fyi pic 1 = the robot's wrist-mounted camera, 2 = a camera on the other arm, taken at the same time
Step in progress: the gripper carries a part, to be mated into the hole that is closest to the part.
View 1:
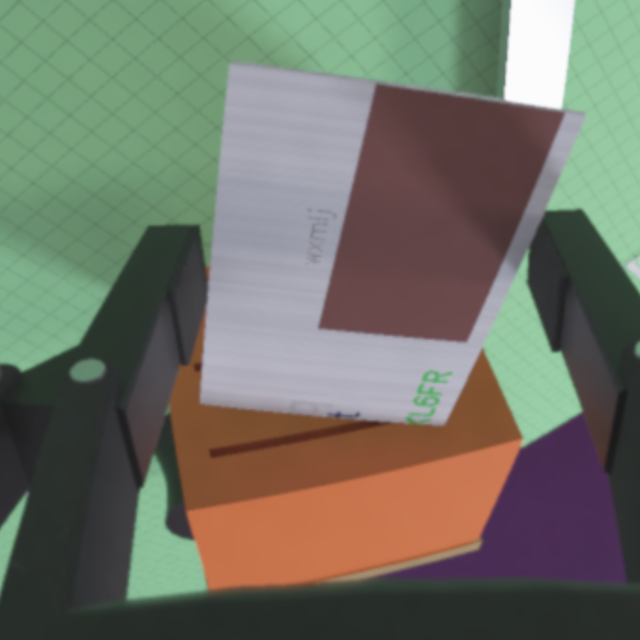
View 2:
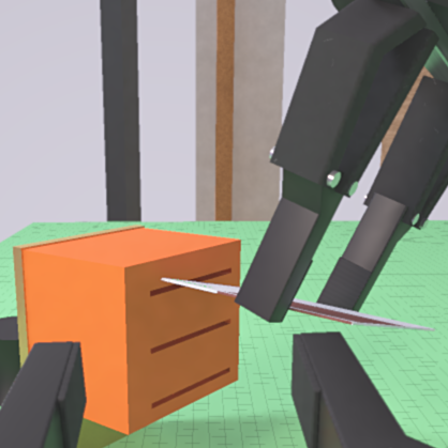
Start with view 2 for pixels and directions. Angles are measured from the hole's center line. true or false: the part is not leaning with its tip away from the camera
false
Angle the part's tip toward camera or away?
toward
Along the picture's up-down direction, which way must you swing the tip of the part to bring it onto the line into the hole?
Downward
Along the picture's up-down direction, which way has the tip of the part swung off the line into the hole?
Upward
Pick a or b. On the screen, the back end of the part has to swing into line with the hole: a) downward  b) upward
b
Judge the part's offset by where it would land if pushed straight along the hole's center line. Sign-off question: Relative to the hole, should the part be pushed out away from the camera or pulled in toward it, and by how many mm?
In toward the camera, 1.9 mm
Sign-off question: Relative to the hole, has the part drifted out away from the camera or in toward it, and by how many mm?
Out away from the camera, 1.9 mm
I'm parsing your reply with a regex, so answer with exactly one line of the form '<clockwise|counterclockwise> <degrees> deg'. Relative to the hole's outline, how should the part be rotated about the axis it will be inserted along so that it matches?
counterclockwise 14 deg
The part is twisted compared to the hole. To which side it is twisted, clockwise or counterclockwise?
Clockwise
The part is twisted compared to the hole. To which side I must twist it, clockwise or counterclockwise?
Counterclockwise
